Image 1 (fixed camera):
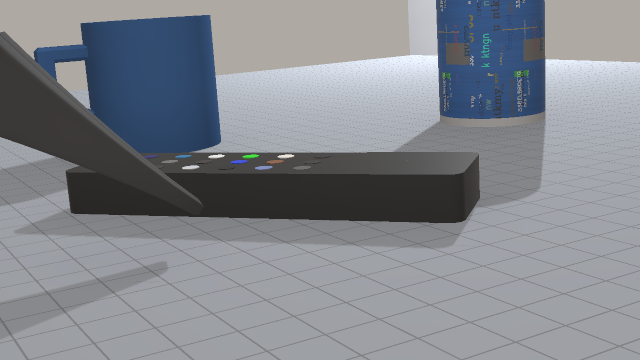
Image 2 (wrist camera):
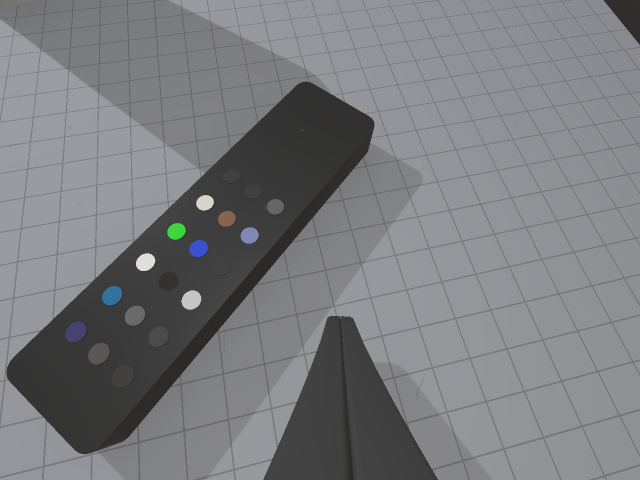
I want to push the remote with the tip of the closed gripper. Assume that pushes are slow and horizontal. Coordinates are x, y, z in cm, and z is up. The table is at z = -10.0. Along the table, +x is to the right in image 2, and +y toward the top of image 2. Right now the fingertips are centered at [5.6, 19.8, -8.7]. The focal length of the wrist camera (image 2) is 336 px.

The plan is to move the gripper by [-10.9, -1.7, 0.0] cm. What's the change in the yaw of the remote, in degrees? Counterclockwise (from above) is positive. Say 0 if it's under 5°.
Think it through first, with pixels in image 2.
The push goes from [339, 319] to [28, 368].
In image 2, it goes mostly left.
The center of mass is at [225, 234]. Projected to the push's height, it's at [223, 230].
The push's line passes below the center of mass.
Pushing left, below the center of mass, turns it clockwise.
Answer: -21

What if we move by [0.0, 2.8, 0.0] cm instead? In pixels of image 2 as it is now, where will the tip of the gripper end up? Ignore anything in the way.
[339, 250]
